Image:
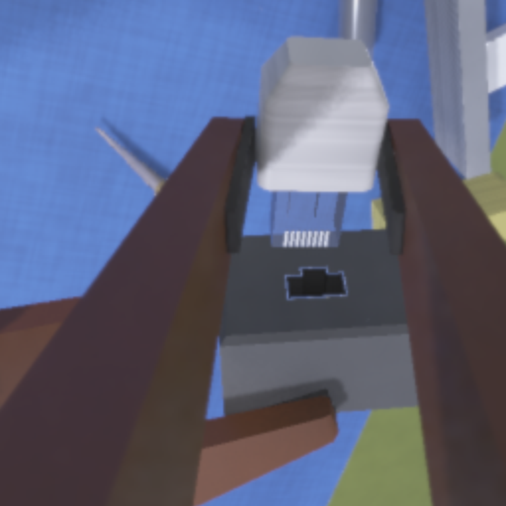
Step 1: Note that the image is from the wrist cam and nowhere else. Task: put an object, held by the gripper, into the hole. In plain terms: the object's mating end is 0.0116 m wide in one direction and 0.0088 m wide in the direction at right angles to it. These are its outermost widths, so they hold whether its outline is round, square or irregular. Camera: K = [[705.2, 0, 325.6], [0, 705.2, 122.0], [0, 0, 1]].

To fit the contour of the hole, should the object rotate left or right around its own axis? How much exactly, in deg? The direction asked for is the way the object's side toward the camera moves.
1 degree left
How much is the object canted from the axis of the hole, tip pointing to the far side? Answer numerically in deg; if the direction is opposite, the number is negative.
7
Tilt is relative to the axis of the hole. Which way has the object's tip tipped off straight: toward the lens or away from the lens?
Away from the lens, by 7°.
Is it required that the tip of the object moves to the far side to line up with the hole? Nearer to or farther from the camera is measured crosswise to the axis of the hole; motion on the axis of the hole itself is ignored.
Yes
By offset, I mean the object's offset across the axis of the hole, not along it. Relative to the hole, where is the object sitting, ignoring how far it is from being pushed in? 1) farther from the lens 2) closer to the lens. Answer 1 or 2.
2
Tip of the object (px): (303, 234)
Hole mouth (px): (316, 285)
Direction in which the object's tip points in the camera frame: [-0.12, 0.82, 0.56]
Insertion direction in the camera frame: [-0.02, 0.89, 0.45]
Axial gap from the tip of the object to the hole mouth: 23.2 mm
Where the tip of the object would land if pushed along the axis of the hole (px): (302, 333)
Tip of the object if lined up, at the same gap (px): (317, 191)
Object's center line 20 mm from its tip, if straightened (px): (303, 134)
